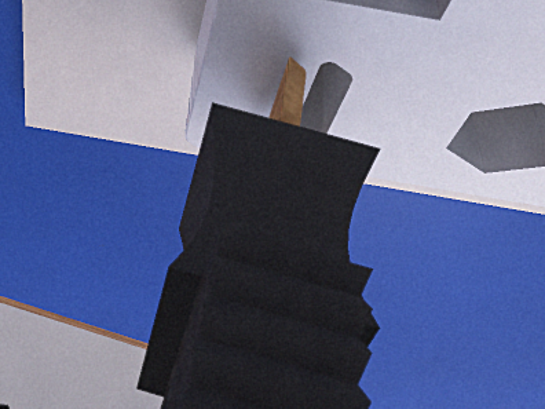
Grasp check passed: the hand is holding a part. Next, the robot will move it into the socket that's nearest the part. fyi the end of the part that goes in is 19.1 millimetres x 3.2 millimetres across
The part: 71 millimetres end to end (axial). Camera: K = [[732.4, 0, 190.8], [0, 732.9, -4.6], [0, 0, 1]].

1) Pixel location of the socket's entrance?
[321, 107]

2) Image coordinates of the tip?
[284, 102]

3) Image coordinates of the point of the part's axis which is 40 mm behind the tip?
[245, 353]

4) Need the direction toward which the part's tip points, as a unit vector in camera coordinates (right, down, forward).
[0.21, -0.58, 0.79]

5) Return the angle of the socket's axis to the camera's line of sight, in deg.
53°

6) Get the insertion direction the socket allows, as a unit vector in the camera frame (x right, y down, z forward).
[0.10, -0.69, 0.71]

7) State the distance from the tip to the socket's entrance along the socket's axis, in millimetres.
2 mm

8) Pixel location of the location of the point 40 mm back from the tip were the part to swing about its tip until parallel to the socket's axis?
[280, 380]

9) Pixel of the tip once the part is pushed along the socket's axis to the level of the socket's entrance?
[284, 89]

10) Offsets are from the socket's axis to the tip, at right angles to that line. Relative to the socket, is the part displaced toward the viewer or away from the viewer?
Toward the viewer

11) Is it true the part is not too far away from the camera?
Yes

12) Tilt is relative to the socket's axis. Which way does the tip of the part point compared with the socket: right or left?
Right

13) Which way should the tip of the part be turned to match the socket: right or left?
Left

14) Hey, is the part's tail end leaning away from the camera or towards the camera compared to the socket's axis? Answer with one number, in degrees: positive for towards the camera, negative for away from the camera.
8

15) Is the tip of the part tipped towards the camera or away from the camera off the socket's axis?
Away
